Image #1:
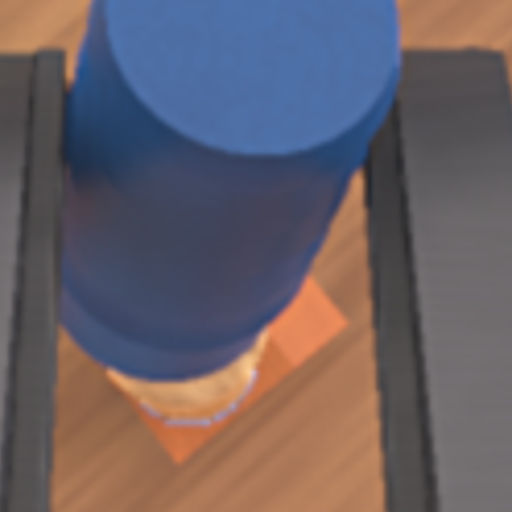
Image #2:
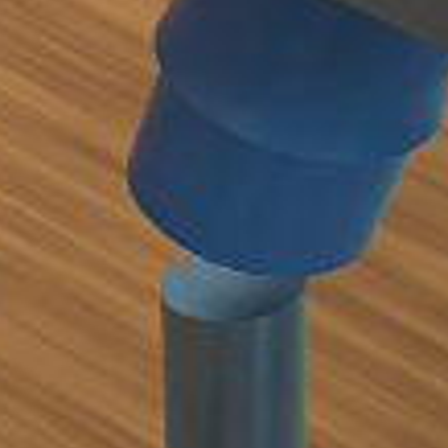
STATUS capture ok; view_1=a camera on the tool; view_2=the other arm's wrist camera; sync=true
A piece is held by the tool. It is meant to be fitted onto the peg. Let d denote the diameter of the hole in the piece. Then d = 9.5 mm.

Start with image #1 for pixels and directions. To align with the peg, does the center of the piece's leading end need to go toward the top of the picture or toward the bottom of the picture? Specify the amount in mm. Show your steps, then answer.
Leading end at x=161, y=270, peg at x=173, y=292
Gap along the axis ≈ 5.2 mm
Pushed straight on, it lands at x=163, y=275
Its miss has a component of 17.2 px toward the top of the picture
Scale that way ≈ 15.08 px/mm
Offset = 17.2 / 15.08 = 1.1 mm
So: 1.1 mm down

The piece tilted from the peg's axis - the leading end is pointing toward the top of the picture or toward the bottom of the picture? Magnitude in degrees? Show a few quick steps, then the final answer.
Leading end at x=161, y=270
30 mm back along its center line: x=229, y=82
If it were straight, that would be at x=152, y=236
The difference has a component of 157.9 px toward the top of the picture
At about 17.86 px/mm, that's 157.9 / 17.86 = 8.8 mm
Its tail end leans asin(8.8 / 30) = 17° that way, so its leading end points toward the bottom of the picture
So: 17° down

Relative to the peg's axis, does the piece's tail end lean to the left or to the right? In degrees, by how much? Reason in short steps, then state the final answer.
Leading end at x=161, y=270
30 mm back along its center line: x=229, y=82
If it were straight, that would be at x=152, y=236
The difference has a component of 76.9 px to the right
At about 17.78 px/mm, that's 76.9 / 17.78 = 4.3 mm
Its tail end leans asin(4.3 / 30) = 8° that way, so its leading end points to the left
So: 8° right
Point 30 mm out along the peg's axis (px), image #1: x=166, y=263
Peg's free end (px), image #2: x=233, y=281
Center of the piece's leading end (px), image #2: x=248, y=199
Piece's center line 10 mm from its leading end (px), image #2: x=304, y=57
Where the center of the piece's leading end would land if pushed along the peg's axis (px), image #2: x=249, y=272

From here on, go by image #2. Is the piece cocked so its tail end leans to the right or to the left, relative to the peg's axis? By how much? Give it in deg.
19° right

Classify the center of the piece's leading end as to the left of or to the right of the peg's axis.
Right
